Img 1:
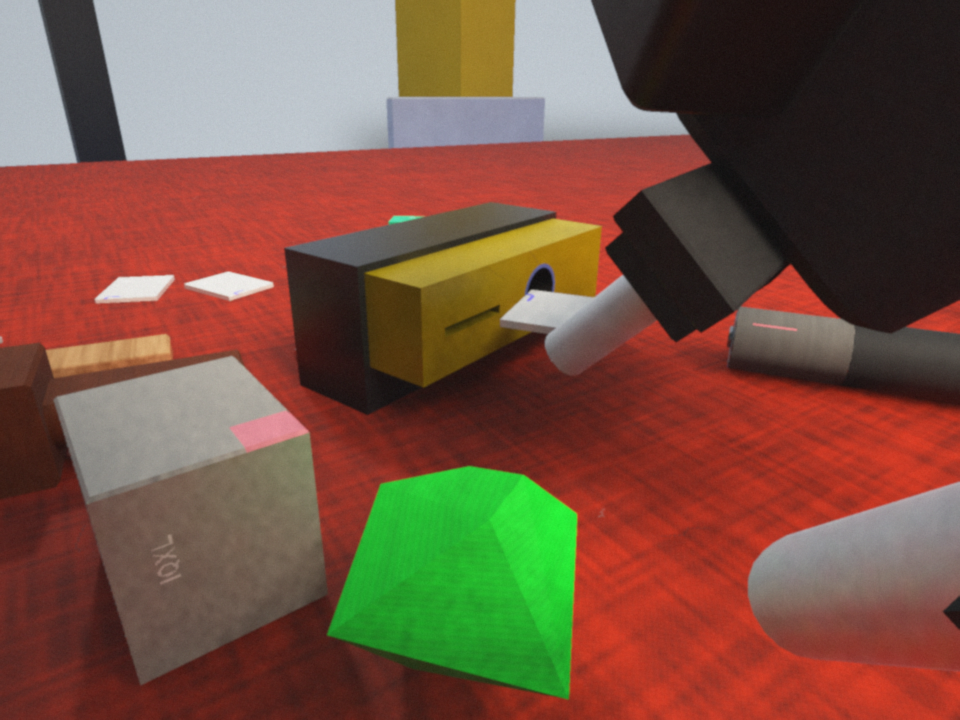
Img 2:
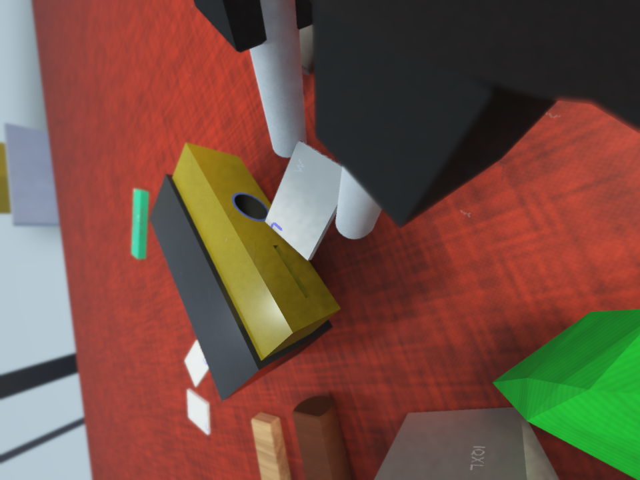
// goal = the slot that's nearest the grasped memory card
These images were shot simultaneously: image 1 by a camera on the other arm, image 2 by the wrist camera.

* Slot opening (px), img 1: (473, 320)
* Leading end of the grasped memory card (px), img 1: (516, 307)
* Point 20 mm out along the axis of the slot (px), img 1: (533, 337)
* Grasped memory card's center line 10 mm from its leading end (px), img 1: (550, 311)
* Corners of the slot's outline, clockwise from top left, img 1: (444, 327), (499, 304), (499, 313), (444, 337)
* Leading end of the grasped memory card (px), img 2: (286, 240)
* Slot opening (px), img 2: (291, 270)
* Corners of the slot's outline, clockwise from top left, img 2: (273, 245), (278, 245), (310, 296), (305, 298)
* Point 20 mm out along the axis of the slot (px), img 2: (322, 235)
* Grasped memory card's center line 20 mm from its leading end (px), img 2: (309, 190)
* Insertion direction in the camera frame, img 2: [-0.59, 0.65, 0.48]
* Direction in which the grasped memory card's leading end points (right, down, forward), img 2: [-0.43, 0.81, 0.39]
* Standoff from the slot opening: 9.1 mm
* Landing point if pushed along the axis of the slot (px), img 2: (274, 255)
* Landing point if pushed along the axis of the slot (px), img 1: (489, 300)
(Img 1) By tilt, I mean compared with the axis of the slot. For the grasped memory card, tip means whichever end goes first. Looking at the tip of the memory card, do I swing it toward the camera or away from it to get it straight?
Away
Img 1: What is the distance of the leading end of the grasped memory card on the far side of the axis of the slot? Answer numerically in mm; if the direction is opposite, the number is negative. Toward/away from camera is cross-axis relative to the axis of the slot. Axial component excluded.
5.2
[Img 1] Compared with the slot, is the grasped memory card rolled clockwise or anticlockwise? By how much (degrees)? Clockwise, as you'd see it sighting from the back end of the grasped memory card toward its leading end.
3° anticlockwise
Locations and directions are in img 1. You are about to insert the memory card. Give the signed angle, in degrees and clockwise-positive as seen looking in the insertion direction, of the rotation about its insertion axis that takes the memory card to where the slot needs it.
+3°
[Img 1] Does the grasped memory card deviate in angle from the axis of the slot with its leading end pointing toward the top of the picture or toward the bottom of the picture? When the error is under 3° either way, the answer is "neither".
Down
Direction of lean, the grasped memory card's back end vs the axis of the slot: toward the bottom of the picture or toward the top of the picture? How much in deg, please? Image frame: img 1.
6° up
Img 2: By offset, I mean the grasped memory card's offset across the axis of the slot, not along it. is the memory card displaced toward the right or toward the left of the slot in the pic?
toward the left
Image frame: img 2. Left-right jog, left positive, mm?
-8.4 mm
